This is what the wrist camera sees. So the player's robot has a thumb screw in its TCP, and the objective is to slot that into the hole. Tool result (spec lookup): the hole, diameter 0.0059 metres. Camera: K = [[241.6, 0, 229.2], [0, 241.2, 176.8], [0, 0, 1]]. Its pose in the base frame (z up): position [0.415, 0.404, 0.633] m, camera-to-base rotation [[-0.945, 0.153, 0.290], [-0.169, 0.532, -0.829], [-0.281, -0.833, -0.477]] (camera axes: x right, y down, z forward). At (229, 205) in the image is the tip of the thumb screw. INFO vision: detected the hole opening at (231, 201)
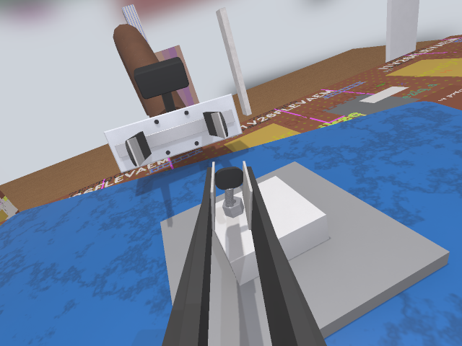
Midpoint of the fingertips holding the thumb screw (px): (228, 178)
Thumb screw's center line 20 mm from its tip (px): (229, 172)
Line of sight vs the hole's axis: 56°
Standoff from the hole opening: 11 mm
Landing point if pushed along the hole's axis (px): (234, 220)
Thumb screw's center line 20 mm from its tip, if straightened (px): (218, 175)

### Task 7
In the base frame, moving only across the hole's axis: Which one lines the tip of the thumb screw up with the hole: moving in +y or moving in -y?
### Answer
-y

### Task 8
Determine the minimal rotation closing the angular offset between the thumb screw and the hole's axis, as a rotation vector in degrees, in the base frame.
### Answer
[-7, 15, 0]

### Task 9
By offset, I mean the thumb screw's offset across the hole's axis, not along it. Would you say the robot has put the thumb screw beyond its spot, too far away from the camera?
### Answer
No

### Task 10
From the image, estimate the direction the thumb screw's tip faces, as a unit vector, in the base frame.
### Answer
[0.25, 0.13, -0.96]

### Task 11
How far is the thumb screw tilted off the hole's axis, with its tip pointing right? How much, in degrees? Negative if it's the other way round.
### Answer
-16

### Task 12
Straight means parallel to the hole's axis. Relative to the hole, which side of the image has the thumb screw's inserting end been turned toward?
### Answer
Left
